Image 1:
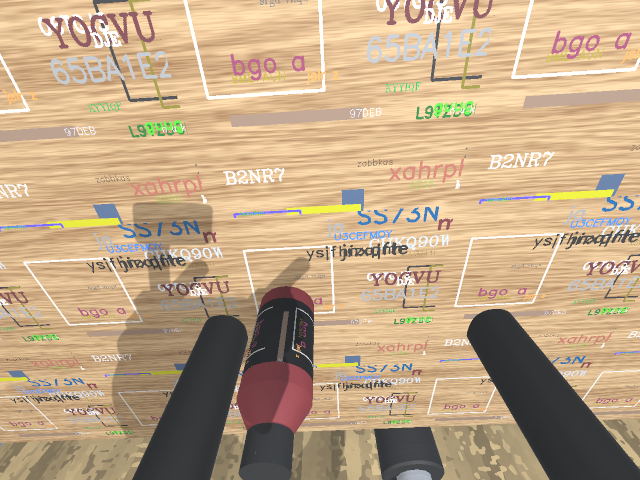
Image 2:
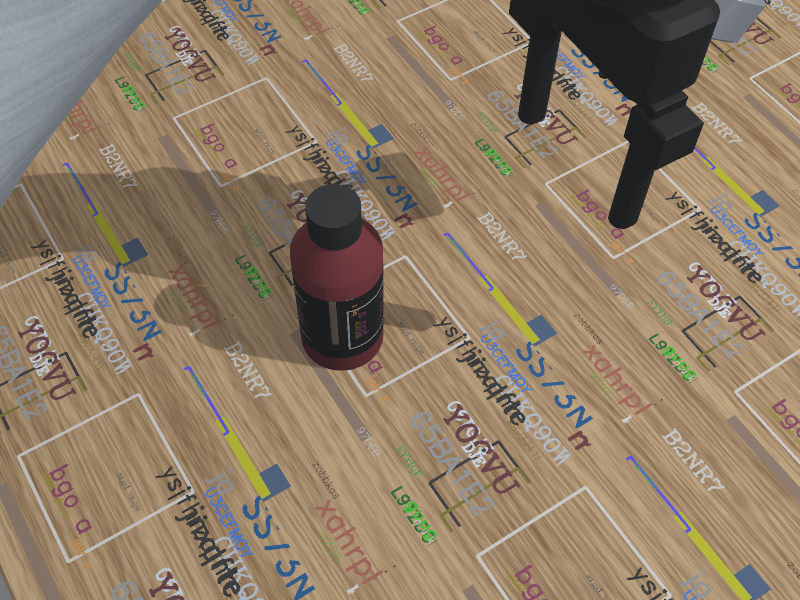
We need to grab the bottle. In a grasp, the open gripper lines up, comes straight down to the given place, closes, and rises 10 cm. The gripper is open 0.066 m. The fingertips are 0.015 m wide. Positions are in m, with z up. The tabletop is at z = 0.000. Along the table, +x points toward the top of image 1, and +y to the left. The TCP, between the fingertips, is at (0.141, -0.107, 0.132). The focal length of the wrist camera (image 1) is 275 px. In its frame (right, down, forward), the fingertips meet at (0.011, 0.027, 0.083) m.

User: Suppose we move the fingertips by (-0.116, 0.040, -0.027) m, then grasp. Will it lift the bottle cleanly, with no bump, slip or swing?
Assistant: Yes
